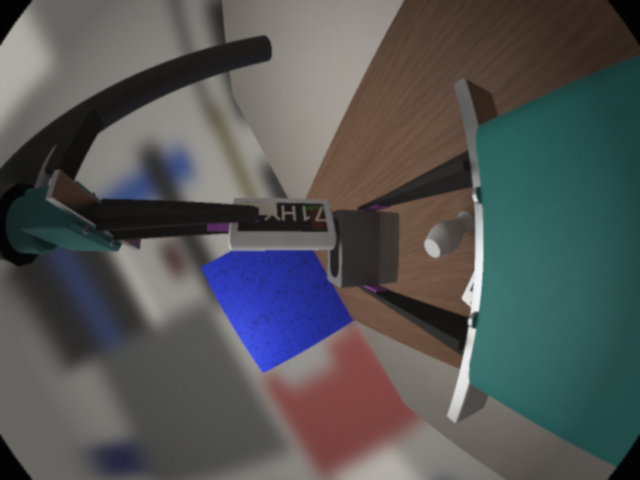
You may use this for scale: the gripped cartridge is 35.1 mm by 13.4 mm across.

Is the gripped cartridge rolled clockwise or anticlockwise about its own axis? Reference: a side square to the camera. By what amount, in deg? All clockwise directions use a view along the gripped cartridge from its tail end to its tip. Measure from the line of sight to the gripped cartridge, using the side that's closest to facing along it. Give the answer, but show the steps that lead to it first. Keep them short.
Across its tip, its midline runs from (326, 204) to (335, 245)
Square to the camera, that would run from (331, 198) to (330, 249)
So it's rolled about 36° anticlockwise
=> 36° anticlockwise
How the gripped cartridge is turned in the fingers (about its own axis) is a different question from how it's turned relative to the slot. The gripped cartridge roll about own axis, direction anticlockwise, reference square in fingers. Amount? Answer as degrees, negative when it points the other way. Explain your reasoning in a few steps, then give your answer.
Across its tip, its midline runs from (326, 204) to (335, 245)
Square in the fingers, that would run from (328, 200) to (332, 248)
So it's rolled about 18° anticlockwise
=> 18
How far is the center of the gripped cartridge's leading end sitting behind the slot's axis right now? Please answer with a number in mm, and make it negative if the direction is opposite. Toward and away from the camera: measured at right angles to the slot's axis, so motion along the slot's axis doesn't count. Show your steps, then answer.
Tip at (330, 223), slot at (334, 247)
Gap along the axis ≈ 2.3 mm
Pushed straight in, it lands at (334, 223)
Its miss has a component of 0.3 px away from the viewer
Scale that way ≈ 0.53 px/mm
Offset = 0.3 / 0.53 = 0.6 mm
=> 0.6
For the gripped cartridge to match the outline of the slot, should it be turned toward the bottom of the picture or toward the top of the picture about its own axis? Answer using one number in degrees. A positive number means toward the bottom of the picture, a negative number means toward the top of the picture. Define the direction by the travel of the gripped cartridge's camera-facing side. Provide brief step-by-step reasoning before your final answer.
Across its tip, its midline runs from (326, 204) to (335, 245)
Matched to the slot, that would run from (330, 198) to (330, 249)
So it's rolled about 34° toward the top of the picture
=> 34
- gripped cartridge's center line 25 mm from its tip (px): (292, 223)
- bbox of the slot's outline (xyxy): [329, 217, 339, 277]
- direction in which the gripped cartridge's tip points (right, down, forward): [0.97, 0.00, 0.24]
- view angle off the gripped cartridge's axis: 73°
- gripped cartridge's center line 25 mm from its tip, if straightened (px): (292, 223)
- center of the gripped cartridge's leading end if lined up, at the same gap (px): (331, 247)
